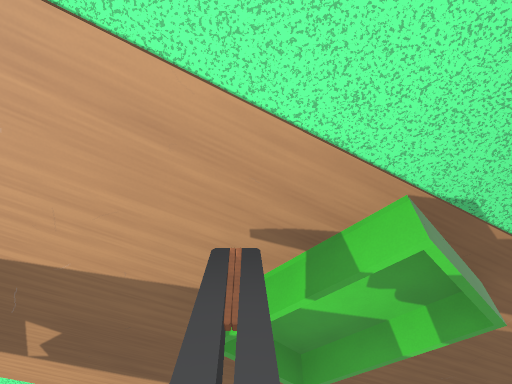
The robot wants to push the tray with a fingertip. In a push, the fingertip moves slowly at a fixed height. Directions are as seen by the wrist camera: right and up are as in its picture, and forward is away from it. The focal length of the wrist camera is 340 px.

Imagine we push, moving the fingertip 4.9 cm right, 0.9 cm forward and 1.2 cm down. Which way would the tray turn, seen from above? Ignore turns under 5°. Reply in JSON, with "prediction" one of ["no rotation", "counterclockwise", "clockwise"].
{"prediction": "clockwise"}

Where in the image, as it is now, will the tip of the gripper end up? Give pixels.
(355, 275)

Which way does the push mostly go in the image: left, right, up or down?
right

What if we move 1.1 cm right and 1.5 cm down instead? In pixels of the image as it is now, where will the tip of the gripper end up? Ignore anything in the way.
(264, 289)
